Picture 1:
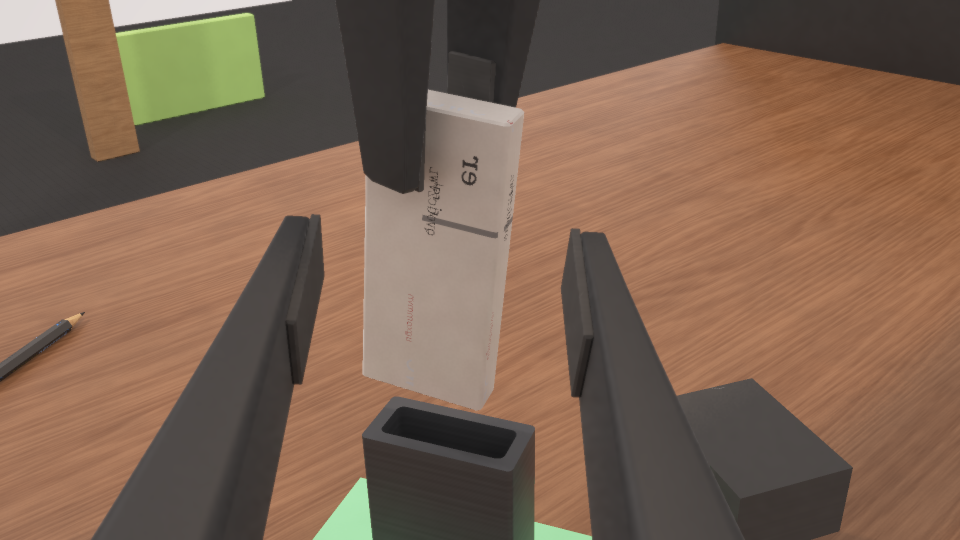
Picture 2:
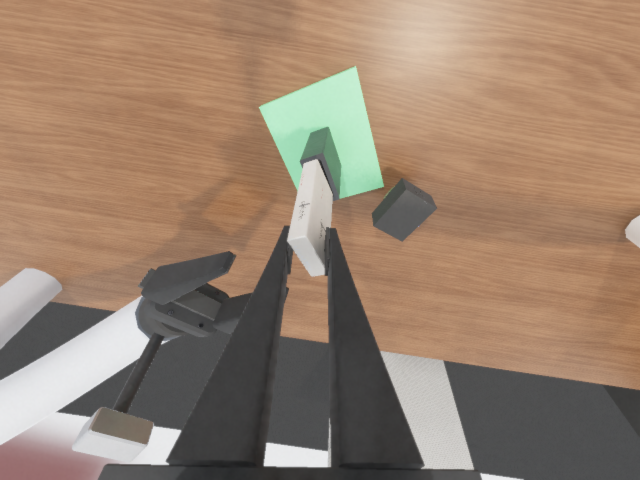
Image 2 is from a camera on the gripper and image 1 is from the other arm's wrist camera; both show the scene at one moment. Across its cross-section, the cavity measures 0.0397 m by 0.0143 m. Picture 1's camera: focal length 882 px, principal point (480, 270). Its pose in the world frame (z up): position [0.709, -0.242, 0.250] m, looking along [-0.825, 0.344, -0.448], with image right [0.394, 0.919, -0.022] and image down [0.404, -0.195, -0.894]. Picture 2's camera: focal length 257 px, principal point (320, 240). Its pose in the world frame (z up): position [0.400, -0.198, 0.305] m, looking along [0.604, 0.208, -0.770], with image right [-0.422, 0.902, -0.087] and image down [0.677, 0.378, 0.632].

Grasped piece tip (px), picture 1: (427, 382)
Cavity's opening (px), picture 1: (448, 431)
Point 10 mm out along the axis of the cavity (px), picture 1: (447, 404)
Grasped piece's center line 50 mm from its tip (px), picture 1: (437, 235)
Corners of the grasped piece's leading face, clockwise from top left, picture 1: (380, 355), (492, 388), (478, 411), (363, 375)
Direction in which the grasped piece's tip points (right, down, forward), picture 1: [-0.08, 0.86, 0.51]
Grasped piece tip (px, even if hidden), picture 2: (318, 180)
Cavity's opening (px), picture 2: (320, 180)
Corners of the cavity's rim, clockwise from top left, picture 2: (305, 163), (320, 158), (334, 196), (320, 200)
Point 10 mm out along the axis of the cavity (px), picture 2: (319, 185)
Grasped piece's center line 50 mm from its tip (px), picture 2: (313, 218)
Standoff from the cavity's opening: 14.3 mm
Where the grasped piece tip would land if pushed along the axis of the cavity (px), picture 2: (320, 172)
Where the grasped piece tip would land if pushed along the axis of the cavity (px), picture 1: (430, 421)
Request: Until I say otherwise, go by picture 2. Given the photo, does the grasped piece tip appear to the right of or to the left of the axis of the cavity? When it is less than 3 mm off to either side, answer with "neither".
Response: neither
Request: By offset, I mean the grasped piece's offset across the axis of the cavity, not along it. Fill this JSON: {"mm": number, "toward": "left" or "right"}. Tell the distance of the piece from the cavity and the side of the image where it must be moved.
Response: {"mm": 1.5, "toward": "right"}
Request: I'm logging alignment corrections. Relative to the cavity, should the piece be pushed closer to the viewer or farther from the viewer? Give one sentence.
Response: It should be pushed farther from the viewer.
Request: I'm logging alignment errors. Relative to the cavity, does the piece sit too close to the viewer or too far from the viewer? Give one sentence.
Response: It sits too close to the viewer.
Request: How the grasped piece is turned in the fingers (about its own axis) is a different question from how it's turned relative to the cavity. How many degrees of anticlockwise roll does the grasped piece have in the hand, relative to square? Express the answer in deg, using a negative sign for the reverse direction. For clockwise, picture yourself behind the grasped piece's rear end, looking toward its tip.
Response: 25.4
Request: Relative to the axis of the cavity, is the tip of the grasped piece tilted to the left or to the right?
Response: Left
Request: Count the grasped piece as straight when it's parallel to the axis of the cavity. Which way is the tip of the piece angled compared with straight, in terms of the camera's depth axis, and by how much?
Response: Toward the camera, 6.6°
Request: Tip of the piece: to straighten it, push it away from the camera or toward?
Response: Away
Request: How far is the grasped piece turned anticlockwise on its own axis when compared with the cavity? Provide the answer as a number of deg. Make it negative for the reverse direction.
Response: 0.9
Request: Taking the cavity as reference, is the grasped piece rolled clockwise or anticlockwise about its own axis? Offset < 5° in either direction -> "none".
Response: none
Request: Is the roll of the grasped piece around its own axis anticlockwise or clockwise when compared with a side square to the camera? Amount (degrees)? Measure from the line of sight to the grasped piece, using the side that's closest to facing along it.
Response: Anticlockwise, 28.1°
